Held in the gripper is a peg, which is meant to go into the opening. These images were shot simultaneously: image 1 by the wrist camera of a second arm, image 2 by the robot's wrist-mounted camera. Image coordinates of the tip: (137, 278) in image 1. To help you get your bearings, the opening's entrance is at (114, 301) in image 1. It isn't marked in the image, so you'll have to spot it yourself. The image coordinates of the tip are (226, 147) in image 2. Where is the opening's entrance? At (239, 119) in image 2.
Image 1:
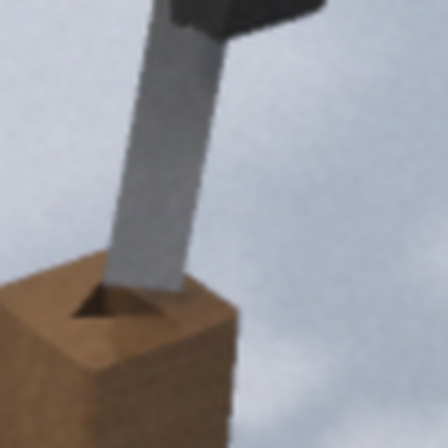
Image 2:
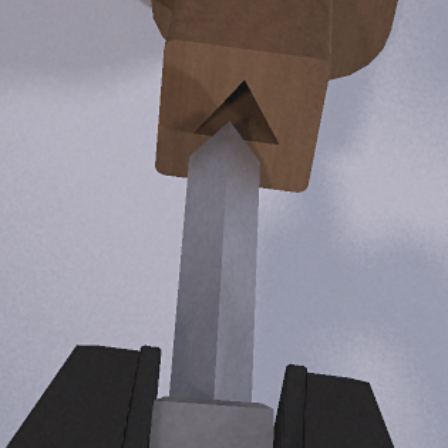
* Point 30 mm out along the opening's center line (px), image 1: (129, 40)
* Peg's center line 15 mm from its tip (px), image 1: (163, 142)
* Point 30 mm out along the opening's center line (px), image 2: (213, 316)
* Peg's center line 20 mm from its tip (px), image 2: (217, 298)
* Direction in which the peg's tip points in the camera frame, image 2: [0.03, -0.77, 0.63]
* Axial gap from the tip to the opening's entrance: 2.7 mm
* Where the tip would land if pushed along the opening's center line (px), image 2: (228, 132)
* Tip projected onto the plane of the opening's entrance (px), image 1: (136, 300)
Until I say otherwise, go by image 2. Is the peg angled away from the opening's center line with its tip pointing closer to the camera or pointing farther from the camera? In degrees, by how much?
12° closer
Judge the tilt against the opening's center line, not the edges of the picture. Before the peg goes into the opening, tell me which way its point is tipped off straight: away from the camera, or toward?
Toward
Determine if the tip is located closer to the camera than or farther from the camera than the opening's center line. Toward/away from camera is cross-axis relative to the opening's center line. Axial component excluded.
Farther
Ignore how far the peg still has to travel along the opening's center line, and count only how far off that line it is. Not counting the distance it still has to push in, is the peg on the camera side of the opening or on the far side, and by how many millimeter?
On the far side, 2.1 mm.
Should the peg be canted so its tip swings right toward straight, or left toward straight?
Right
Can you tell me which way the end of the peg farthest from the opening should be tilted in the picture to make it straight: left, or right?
Left
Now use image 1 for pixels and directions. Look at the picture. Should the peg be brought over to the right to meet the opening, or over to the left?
left
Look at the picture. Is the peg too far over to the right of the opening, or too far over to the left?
right
